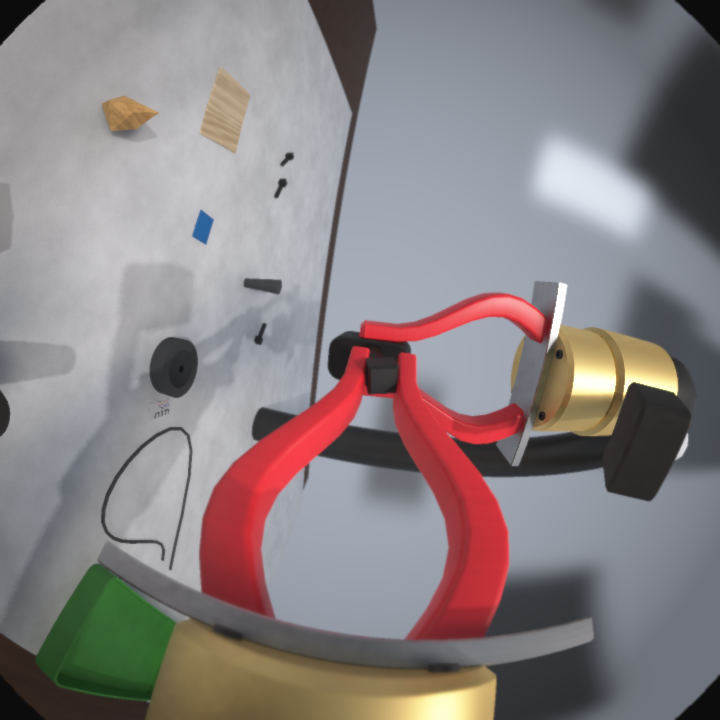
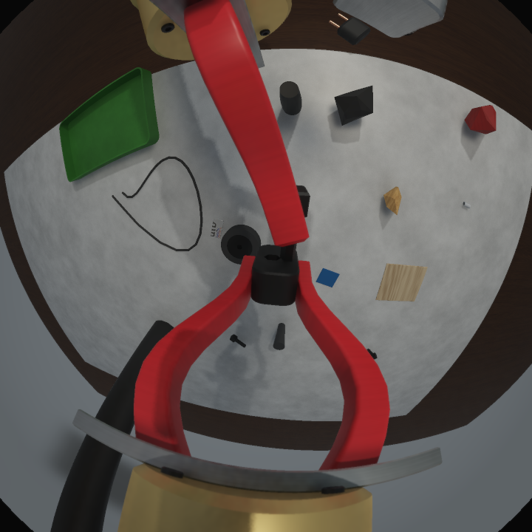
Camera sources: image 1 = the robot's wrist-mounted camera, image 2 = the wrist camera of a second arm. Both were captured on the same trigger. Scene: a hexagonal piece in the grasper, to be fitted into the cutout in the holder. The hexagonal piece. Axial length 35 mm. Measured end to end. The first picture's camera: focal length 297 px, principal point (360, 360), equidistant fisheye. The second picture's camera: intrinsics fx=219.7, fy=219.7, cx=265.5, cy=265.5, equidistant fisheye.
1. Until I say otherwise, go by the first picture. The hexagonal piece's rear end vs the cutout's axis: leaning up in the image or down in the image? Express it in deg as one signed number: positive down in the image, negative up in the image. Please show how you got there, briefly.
Tip at (372, 353)
30 mm back along its center line: (381, 375)
If it were straight, that would be at (358, 373)
The difference has a component of 2.1 px down in the image
At about 2.73 px/mm, that's 2.1 / 2.73 = 0.8 mm
Its rear end leans asin(0.8 / 30) = 2° that way, so its tip points up in the image
Answer: +2
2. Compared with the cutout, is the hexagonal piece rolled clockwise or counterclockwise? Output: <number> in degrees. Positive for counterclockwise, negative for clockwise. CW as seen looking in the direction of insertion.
+7
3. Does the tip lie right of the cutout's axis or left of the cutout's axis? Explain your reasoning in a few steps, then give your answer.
Tip at (372, 353), cutout at (369, 368)
Gap along the axis ≈ 1.0 mm
Pushed straight in, it lands at (372, 353)
Its miss has a component of 3.5 px right
Scale that way ≈ 2.18 px/mm
Offset = 3.5 / 2.18 = 1.6 mm
Answer: Right
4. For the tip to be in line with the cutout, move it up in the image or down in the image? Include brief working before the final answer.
Tip at (372, 353), cutout at (369, 368)
Gap along the axis ≈ 1.0 mm
Pushed straight in, it lands at (372, 353)
Its miss has a component of 15.3 px up in the image
Scale that way ≈ 2.14 px/mm
Offset = 15.3 / 2.14 = 7.1 mm
Answer: Down
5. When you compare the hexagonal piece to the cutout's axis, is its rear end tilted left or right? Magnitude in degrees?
Right, 15°
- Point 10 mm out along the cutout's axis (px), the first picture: (365, 374)
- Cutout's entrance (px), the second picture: (272, 257)
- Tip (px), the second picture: (287, 257)
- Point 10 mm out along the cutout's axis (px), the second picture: (273, 238)
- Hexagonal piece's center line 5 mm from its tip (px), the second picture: (288, 249)
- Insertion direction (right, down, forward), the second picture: [-0.07, 0.91, 0.41]
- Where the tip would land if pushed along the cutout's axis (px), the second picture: (287, 259)
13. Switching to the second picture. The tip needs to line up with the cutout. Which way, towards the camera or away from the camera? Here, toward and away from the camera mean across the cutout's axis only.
Away
